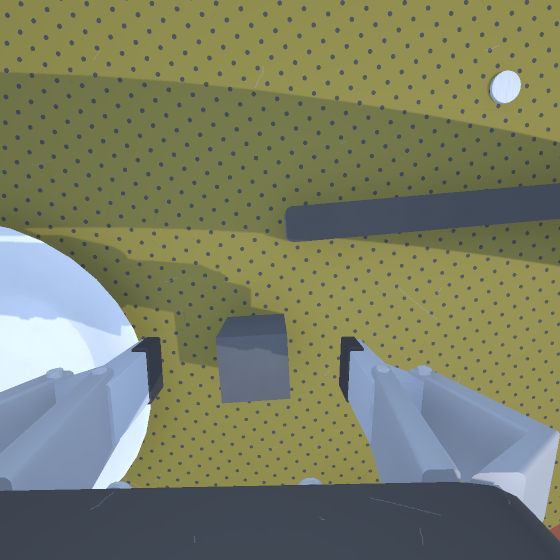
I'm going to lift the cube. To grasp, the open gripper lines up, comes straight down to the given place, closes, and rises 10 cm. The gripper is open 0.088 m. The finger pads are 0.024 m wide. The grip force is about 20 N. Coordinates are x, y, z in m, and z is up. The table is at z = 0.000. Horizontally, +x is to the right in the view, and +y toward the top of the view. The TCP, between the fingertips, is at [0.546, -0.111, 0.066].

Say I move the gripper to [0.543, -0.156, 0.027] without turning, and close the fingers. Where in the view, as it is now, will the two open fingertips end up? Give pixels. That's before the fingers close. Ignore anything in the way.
[187, 399] and [319, 398]

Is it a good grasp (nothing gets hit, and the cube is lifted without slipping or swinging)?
Yes.

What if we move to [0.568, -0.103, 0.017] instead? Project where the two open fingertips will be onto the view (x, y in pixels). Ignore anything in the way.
[224, 317] and [355, 317]

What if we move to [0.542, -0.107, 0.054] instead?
[163, 344] and [328, 344]
